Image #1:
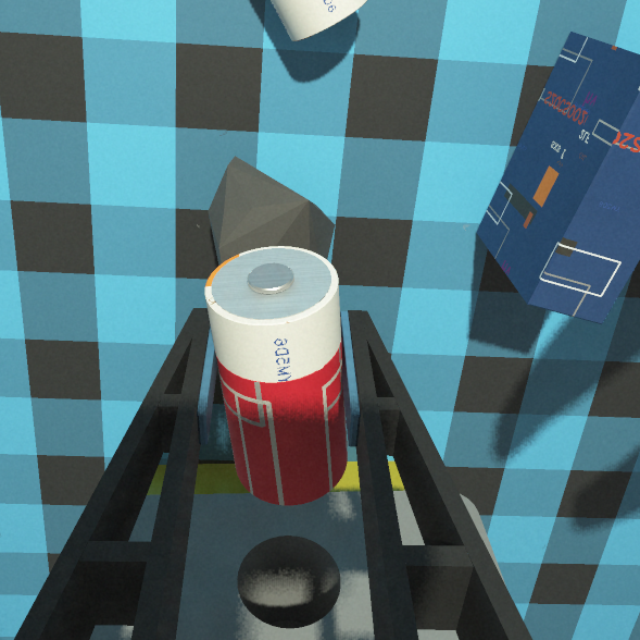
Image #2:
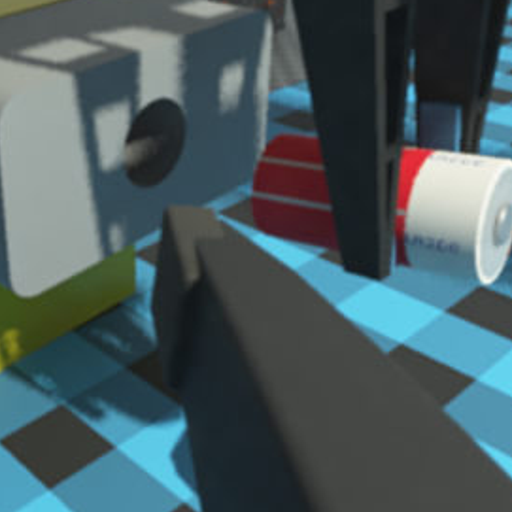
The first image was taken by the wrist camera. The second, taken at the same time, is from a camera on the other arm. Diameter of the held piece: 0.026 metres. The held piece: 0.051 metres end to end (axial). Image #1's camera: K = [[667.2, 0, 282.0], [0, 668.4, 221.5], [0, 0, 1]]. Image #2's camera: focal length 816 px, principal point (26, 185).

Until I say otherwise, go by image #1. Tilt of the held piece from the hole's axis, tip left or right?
right

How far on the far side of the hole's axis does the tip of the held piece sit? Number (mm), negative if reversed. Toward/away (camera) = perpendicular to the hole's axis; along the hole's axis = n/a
0.0

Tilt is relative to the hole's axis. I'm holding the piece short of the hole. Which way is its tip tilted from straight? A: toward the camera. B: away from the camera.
B
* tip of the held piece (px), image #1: (291, 457)
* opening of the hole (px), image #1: (289, 578)
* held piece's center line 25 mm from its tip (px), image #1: (282, 377)
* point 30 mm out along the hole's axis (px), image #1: (290, 490)
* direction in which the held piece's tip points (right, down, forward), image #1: [0.09, 0.86, 0.50]
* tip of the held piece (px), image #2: (277, 184)
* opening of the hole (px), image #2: (155, 143)
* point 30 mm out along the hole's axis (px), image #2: (244, 173)
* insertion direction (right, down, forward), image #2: [-0.64, -0.29, 0.71]
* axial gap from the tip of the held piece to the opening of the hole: 39.9 mm
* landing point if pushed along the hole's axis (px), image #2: (155, 143)
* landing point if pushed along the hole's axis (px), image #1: (289, 578)

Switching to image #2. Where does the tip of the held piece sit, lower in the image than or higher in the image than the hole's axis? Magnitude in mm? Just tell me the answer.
0.0 mm

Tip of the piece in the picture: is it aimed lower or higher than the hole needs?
lower
